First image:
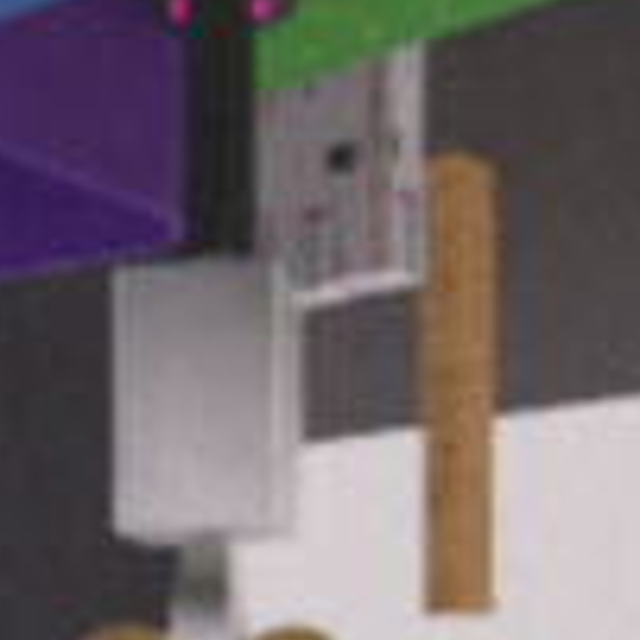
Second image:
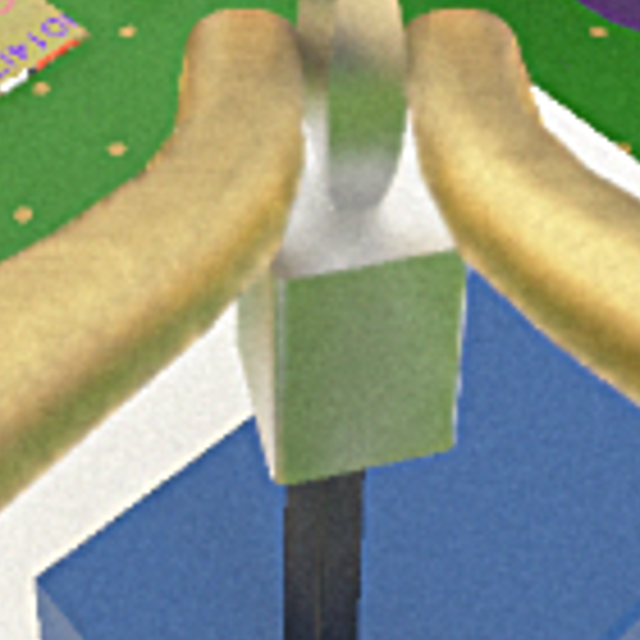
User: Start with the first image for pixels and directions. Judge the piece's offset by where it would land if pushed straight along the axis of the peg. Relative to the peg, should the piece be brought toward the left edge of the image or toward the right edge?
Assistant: It should be brought toward the right edge.
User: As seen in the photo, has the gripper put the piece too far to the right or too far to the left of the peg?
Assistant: It has put it too far to the left.
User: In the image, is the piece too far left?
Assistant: Yes
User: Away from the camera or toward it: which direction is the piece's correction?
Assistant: Away from the camera.
